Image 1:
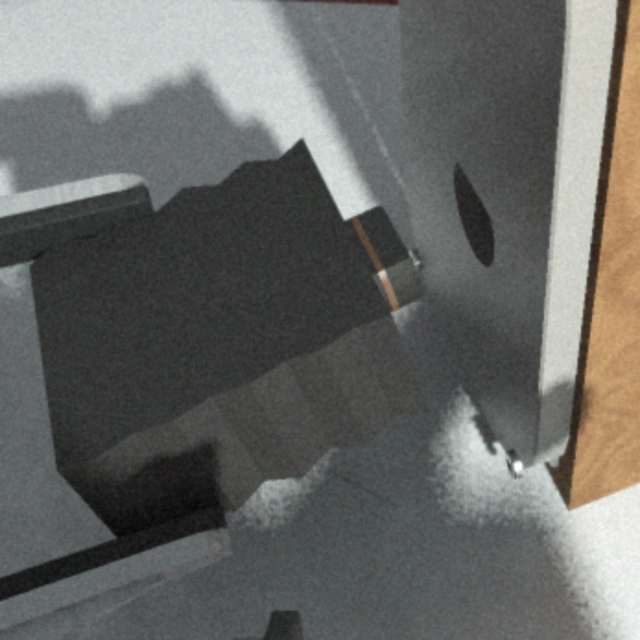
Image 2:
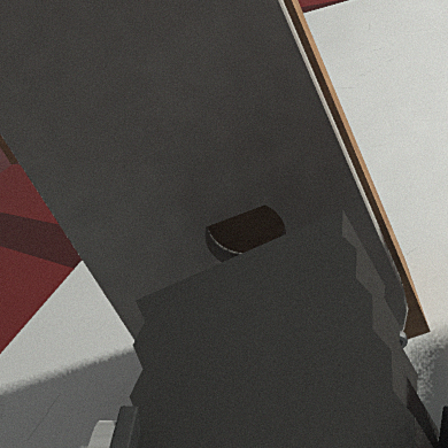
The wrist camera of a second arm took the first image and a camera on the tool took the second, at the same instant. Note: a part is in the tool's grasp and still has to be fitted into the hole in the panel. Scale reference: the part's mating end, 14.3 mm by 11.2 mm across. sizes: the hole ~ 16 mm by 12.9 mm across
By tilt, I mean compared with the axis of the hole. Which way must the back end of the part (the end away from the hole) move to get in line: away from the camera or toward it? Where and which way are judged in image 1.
Toward it
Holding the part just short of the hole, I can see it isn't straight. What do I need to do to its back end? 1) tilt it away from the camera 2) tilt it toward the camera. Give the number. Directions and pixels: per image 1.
2
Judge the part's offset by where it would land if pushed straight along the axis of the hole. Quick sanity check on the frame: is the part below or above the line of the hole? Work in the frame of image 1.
Below
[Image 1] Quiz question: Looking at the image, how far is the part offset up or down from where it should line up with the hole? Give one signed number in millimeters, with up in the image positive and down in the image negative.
-2.2 mm
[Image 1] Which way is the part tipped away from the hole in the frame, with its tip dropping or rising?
rising
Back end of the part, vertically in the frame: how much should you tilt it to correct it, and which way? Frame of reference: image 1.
9°, up
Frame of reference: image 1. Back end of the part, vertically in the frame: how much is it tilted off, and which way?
9°, down
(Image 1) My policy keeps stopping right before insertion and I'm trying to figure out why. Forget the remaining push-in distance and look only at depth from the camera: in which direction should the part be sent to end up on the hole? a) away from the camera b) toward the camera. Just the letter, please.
a
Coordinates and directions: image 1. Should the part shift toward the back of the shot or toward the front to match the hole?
Toward the back
